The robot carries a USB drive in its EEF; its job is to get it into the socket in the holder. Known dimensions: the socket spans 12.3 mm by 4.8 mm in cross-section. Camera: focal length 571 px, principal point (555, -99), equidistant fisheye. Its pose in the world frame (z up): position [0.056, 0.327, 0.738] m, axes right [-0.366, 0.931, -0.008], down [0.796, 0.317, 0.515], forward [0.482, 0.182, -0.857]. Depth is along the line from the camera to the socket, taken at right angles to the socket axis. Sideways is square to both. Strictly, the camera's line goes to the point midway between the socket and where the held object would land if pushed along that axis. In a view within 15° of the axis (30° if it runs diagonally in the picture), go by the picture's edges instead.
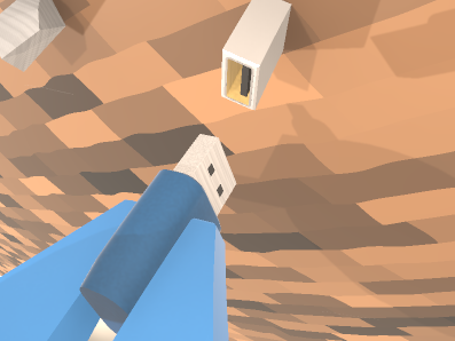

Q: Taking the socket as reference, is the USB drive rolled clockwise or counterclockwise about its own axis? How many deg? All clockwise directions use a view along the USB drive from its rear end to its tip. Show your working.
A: Across its tip, its midline runs from (209, 156) to (228, 160)
Matched to the socket, that would run from (208, 153) to (228, 164)
So it's rolled about 25° counterclockwise
Final answer: counterclockwise, 25°

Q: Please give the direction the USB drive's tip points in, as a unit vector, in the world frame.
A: [0.23, 0.07, -0.97]

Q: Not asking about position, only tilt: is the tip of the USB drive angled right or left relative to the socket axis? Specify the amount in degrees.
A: right, 8°

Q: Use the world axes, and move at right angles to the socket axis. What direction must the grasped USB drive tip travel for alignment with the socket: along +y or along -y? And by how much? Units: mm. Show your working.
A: Move right ≈ -2.8 mm, along [0.27, 0.96, 0.00]
Move to the far side ≈ -13.6 mm, along [0.96, -0.27, 0.00]
y: -2.8 × 0.96 + -13.6 × -0.27 = 1.0 mm
Final answer: +y, 1.0 mm

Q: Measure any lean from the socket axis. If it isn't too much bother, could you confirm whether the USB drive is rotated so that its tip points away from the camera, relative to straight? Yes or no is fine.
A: Yes

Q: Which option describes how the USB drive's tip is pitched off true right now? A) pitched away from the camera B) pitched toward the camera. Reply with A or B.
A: A

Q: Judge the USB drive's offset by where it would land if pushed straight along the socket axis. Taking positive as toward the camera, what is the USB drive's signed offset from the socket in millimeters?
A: -13.6 mm

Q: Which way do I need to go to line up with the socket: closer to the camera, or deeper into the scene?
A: Closer to the camera.

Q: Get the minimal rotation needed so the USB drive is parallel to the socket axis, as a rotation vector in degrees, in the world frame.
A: [-4, 13, 0]

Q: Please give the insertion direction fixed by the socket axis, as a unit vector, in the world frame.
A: [0.00, 0.00, -1.00]

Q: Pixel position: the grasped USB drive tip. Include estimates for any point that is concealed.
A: (218, 158)

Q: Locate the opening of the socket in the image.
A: (238, 82)

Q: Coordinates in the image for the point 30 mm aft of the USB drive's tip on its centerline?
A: (144, 274)

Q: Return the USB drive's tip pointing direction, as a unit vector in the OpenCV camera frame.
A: [-0.01, -0.29, 0.96]

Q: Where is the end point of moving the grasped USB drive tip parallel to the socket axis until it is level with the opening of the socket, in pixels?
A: (235, 121)

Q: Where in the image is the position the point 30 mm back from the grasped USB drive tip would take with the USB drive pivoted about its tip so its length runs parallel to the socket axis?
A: (162, 296)
